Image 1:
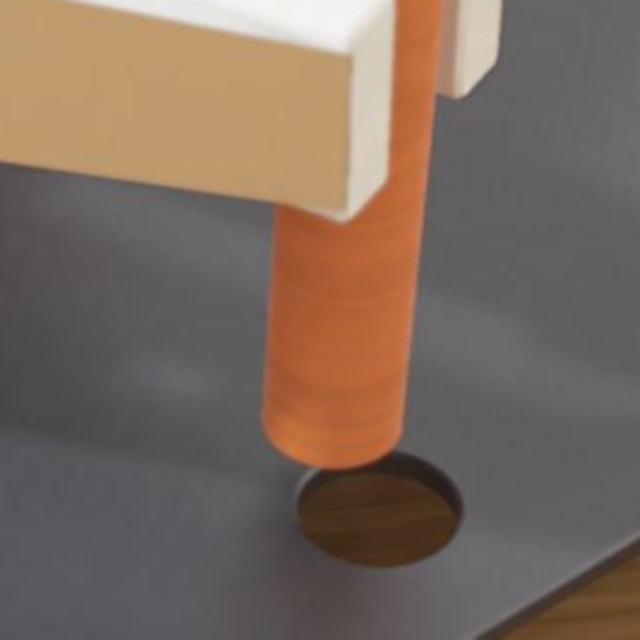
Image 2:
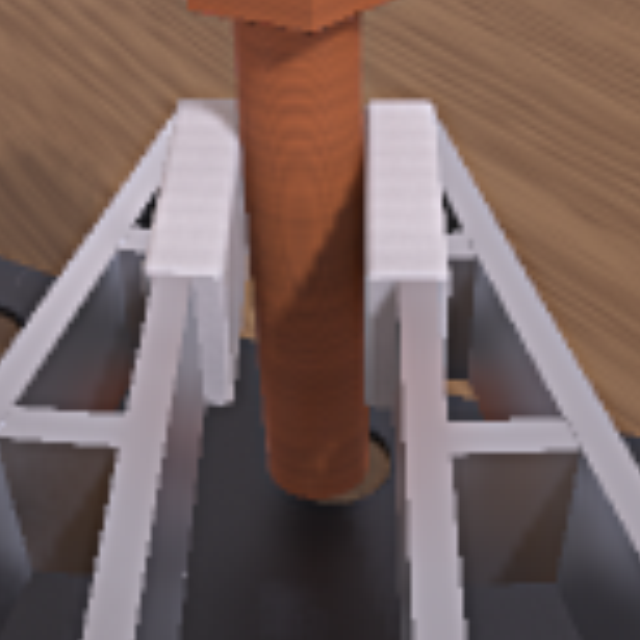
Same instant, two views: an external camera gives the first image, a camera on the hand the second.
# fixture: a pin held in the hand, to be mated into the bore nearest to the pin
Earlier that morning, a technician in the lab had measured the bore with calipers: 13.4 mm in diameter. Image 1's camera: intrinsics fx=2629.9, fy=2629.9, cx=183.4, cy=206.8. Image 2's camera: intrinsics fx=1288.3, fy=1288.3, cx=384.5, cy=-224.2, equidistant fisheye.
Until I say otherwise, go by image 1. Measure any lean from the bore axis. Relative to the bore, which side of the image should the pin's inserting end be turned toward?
Right
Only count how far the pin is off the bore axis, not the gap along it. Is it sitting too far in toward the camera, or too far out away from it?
Too far out away from it
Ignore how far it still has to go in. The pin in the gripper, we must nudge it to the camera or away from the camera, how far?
To the camera, 3.9 mm.
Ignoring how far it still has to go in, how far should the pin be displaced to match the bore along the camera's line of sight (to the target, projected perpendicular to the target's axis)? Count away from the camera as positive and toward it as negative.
-3.9 mm
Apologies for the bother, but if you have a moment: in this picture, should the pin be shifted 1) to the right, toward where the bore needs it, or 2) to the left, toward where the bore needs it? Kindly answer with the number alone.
1
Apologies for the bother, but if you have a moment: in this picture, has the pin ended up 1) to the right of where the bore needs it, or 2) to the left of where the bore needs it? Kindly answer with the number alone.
2
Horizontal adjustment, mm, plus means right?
4.1 mm
